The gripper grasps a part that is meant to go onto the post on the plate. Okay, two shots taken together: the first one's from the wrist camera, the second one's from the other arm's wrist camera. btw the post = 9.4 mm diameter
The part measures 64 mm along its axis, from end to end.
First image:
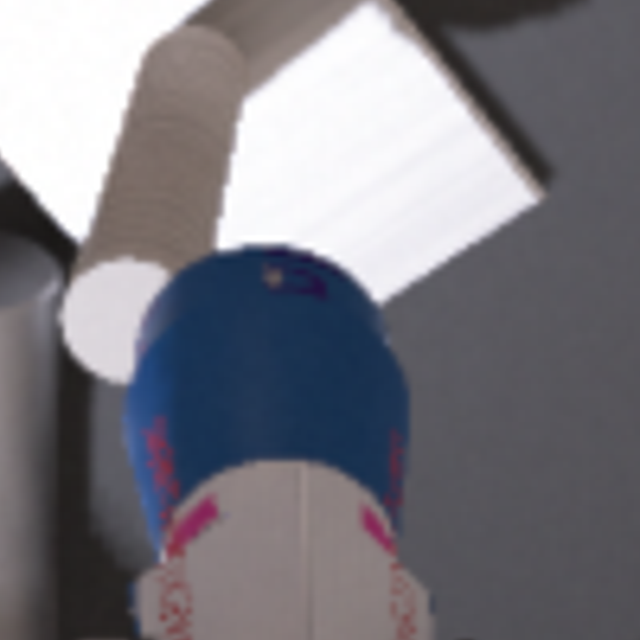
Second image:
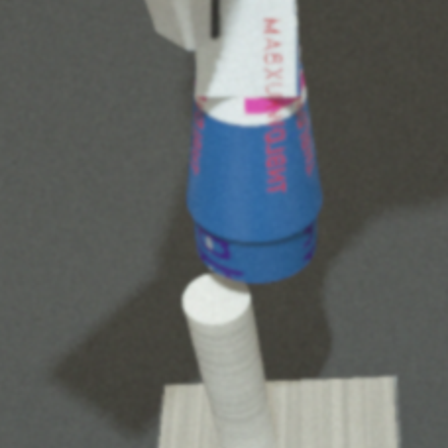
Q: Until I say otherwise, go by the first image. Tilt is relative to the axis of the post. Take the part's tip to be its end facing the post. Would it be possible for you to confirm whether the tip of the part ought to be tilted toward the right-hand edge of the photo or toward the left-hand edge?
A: It ought to be tilted toward the right-hand edge.
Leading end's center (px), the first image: [262, 355]
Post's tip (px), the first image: [130, 322]
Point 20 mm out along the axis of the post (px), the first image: [92, 475]
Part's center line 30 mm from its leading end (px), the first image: [282, 612]
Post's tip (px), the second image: [216, 298]
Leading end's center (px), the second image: [256, 242]
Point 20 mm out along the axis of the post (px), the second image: [194, 193]
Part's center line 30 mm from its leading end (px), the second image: [248, 52]
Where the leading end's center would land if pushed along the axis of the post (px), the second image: [259, 259]
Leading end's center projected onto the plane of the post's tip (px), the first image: [266, 331]
